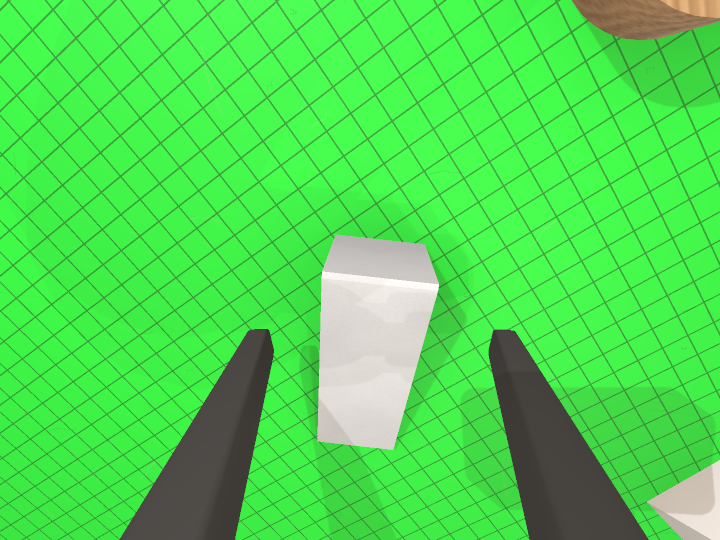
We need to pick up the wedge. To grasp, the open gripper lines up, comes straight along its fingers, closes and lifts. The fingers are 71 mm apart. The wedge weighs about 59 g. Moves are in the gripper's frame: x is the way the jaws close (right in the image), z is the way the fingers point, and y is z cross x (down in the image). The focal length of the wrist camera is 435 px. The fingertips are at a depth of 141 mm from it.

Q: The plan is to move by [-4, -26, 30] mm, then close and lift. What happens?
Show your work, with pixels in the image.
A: Open fingertips: [265, 223] and [473, 222]
Their height above the table: 9 mm
Way in: clear.
The fingers overlap it by 34 mm from their tips.
Width at the pads: 33 mm
Once gripped, the pads press on it head-on.
Weight: about 59 g
Center of mass: [369, 336]
The pads can hold that.
Answer: It's held firmly, and lifts cleanly.
